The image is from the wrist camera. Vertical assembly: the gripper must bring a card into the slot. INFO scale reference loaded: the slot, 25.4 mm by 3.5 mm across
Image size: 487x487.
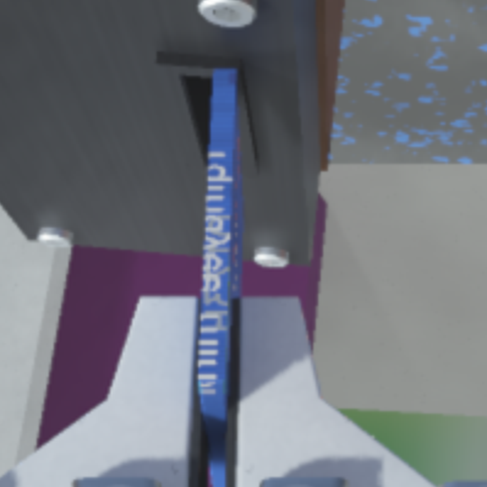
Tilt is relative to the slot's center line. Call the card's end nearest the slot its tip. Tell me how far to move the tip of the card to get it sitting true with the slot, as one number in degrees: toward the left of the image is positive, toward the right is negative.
-4°
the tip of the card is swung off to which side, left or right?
left
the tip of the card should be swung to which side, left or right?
right
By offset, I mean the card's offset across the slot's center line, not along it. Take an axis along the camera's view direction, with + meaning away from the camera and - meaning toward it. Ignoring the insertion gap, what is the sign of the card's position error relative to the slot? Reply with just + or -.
-
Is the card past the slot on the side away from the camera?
No
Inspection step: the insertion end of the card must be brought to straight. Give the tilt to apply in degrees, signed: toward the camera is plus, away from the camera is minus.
15°
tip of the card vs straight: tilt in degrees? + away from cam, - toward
+15°
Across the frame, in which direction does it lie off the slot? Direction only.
right
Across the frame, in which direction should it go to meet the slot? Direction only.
left
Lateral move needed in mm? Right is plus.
-2 mm
